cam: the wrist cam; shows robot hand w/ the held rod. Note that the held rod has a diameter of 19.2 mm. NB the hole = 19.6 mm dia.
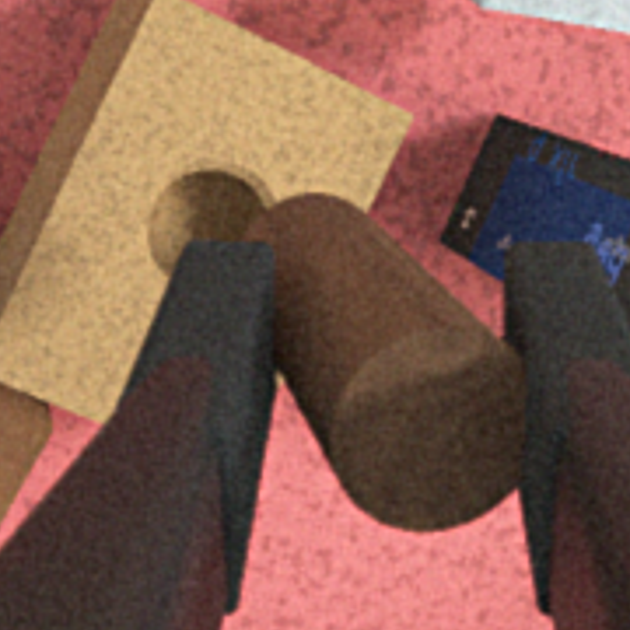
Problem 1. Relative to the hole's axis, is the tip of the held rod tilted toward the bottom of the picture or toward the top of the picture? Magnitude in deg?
Up, 1°
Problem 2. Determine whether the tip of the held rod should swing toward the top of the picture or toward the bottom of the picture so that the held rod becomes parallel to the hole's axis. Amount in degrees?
Down, 1°
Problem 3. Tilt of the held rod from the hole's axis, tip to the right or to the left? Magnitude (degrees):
Right, 3°
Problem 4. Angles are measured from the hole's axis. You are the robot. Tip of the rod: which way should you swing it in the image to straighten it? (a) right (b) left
b
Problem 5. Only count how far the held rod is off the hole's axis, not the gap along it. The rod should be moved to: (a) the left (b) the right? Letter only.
a
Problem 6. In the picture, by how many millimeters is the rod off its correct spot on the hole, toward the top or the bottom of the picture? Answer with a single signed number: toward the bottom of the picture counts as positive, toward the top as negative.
-5.3 mm
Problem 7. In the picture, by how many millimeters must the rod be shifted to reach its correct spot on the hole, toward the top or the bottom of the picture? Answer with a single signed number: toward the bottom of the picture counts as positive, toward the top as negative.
+5.3 mm
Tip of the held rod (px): (311, 268)
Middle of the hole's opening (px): (210, 233)
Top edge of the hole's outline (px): (209, 171)
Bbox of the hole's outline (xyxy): [148, 171, 271, 294]
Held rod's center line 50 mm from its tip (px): (425, 416)
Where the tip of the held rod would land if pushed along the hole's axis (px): (238, 198)
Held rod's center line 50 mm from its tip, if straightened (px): (455, 403)
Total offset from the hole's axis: 7.0 mm
